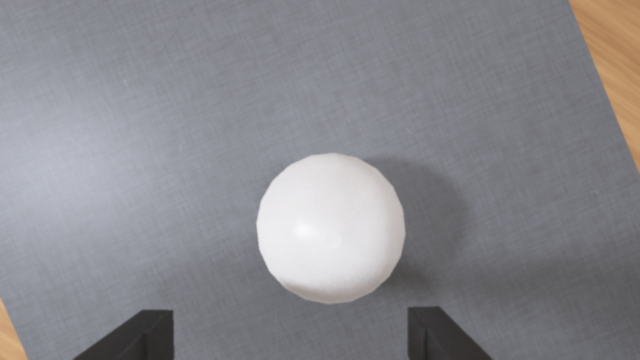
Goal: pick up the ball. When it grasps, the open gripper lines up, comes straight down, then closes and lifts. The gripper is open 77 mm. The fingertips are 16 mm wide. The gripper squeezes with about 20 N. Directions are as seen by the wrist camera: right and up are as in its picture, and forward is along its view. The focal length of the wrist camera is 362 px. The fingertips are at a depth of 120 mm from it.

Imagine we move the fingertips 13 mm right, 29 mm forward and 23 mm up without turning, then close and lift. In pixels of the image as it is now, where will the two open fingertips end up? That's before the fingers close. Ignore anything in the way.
(234, 248) and (421, 246)

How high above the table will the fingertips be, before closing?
66 mm

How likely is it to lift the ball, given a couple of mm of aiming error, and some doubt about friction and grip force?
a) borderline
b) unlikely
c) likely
b

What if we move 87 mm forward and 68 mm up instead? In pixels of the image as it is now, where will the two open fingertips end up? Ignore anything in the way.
(235, 150) and (370, 148)

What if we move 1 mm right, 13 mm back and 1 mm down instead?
(161, 354) and (421, 351)
